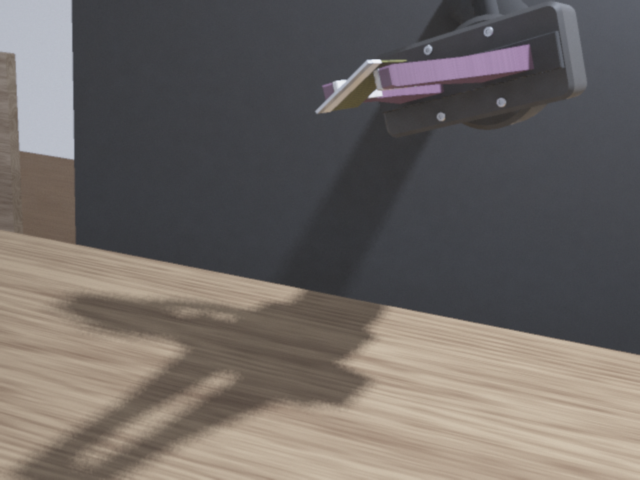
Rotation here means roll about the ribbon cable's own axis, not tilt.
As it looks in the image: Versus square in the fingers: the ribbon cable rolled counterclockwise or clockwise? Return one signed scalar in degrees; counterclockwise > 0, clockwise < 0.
25
